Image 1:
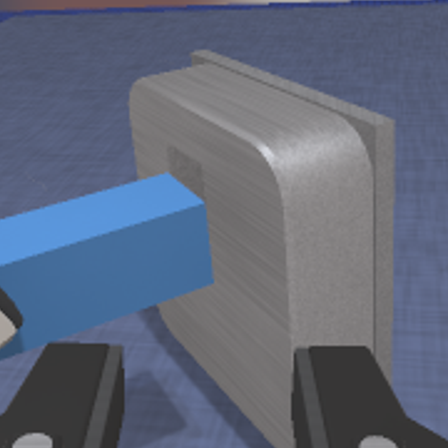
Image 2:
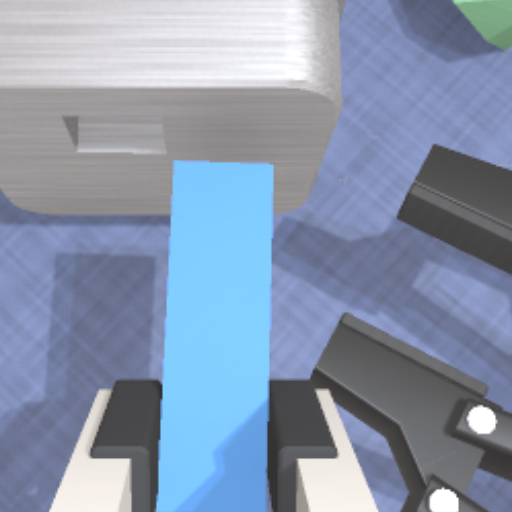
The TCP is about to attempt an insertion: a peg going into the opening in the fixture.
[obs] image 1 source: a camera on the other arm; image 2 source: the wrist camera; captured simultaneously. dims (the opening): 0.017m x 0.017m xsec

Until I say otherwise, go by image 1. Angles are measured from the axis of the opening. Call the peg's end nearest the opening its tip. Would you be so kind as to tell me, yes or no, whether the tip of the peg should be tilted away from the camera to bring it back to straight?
Yes
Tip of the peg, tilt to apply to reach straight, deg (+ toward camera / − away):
-2°
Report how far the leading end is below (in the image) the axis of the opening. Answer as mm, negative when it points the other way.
7.5
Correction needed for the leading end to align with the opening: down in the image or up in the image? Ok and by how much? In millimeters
7.5 mm up
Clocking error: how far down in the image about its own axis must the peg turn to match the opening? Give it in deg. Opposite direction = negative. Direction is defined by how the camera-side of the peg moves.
0
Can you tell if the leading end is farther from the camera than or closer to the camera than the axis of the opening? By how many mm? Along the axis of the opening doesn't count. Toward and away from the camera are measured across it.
17.8 mm closer
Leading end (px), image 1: (190, 226)
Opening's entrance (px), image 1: (186, 188)
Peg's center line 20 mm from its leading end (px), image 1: (88, 259)
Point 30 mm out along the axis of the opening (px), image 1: (52, 229)
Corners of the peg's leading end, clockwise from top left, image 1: (167, 172), (205, 202), (213, 283), (176, 247)
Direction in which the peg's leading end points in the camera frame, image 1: [0.87, -0.25, 0.42]
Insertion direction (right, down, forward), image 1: [0.85, -0.25, 0.45]
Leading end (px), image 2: (223, 178)
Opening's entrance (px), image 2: (116, 135)
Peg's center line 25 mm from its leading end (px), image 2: (218, 318)
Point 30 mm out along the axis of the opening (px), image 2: (112, 297)
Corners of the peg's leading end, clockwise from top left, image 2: (173, 160), (273, 164), (267, 195), (178, 192)
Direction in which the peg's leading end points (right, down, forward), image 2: [0.04, -0.98, 0.22]
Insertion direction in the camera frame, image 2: [0.00, -0.97, 0.22]
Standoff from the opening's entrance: 8.9 mm
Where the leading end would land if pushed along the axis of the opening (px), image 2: (223, 131)
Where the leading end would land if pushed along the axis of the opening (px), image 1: (230, 213)
